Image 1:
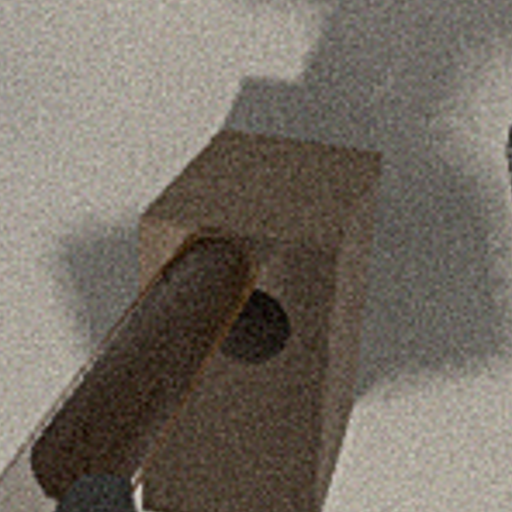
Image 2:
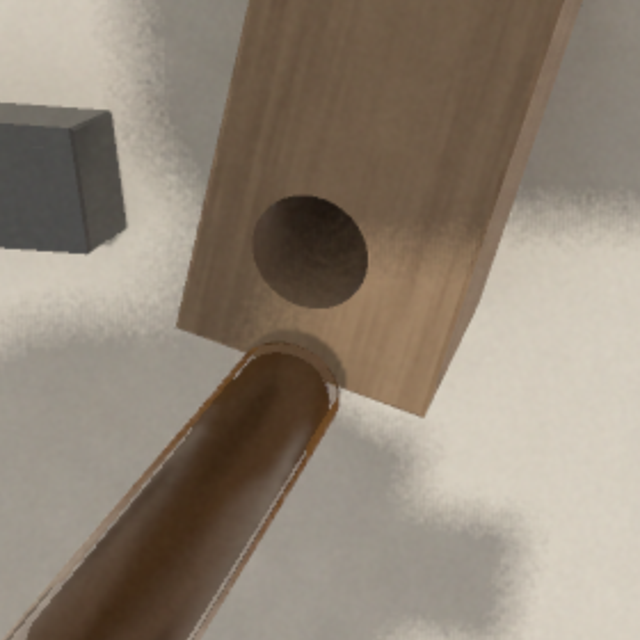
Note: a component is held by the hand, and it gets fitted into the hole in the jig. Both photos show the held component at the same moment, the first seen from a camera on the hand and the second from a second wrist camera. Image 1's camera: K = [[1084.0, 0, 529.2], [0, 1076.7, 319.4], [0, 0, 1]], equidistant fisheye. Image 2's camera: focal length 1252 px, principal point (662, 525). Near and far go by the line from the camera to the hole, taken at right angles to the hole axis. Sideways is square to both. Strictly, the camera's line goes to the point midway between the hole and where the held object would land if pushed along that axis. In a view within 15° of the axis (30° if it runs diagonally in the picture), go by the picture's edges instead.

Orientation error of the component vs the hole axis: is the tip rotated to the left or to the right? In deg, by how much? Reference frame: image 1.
Right, 1°

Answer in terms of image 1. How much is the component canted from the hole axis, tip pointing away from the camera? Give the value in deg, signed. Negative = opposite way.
1

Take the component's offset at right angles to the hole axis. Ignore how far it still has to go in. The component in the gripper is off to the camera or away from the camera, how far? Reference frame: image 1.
To the camera, 10.0 mm.

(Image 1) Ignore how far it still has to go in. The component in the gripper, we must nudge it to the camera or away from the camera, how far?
Away from the camera, 10.0 mm.
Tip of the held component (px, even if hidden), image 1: (219, 264)
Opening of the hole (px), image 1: (247, 325)
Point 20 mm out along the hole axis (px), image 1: (208, 400)
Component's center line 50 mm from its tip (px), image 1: (70, 481)
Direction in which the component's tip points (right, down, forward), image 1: [0.02, -0.43, 0.90]
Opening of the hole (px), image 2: (310, 253)
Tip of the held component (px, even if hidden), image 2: (289, 388)
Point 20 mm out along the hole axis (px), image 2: (251, 314)
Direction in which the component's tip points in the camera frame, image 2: [0.02, -0.49, 0.87]
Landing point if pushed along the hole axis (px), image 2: (307, 364)
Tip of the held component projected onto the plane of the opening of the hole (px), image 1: (233, 242)
